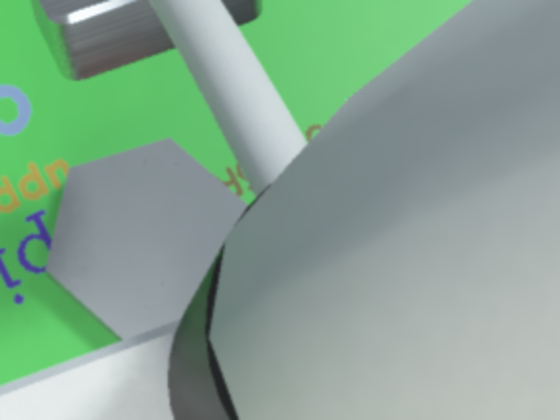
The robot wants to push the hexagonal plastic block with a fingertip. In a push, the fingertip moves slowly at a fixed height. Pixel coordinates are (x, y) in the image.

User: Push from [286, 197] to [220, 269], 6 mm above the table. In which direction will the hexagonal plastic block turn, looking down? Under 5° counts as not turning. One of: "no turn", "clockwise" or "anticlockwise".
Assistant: clockwise
